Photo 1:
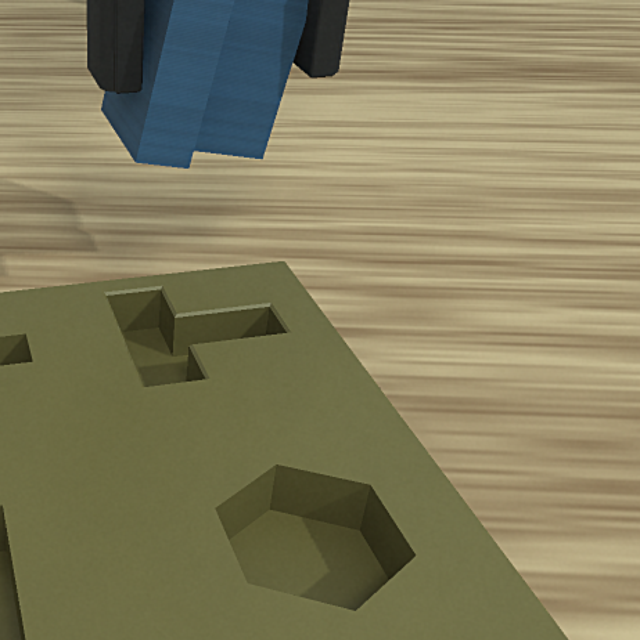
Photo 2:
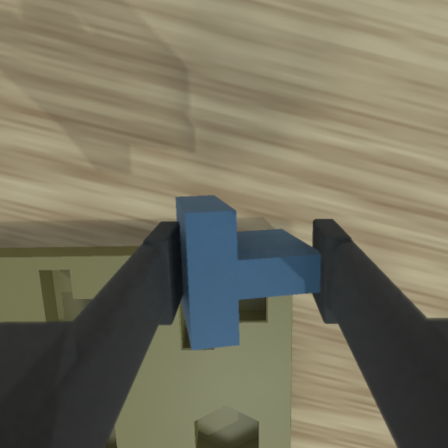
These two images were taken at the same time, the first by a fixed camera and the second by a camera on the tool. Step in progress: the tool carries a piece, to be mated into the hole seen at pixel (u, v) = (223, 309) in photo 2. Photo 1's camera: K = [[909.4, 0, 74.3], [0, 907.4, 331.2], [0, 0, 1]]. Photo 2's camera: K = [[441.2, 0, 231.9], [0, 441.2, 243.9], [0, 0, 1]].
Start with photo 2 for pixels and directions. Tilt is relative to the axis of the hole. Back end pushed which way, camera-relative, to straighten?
Away from the camera.
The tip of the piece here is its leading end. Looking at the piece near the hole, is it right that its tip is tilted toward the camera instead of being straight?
No
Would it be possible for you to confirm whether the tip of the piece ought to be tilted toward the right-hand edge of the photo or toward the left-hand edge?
It ought to be tilted toward the right-hand edge.
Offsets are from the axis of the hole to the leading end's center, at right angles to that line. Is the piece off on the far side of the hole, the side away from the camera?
No
